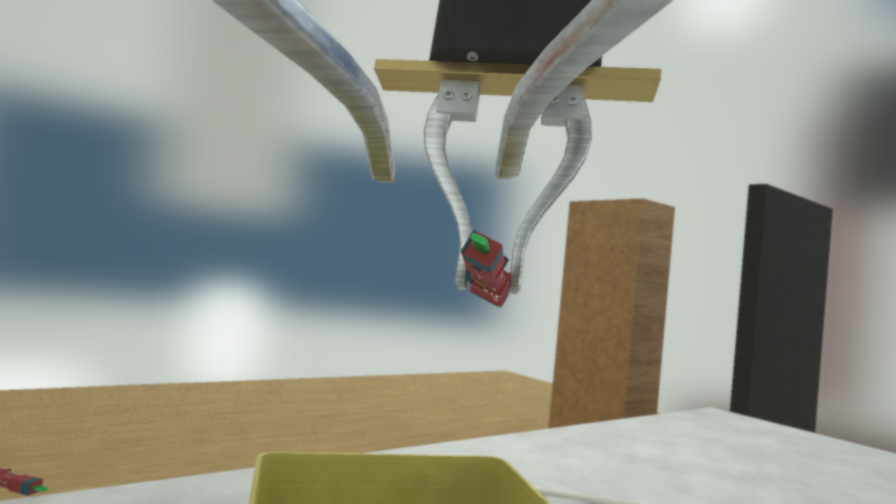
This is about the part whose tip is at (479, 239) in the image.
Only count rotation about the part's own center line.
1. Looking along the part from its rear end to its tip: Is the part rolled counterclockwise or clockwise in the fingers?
counterclockwise

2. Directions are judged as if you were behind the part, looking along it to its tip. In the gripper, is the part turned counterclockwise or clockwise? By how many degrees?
counterclockwise, 23°
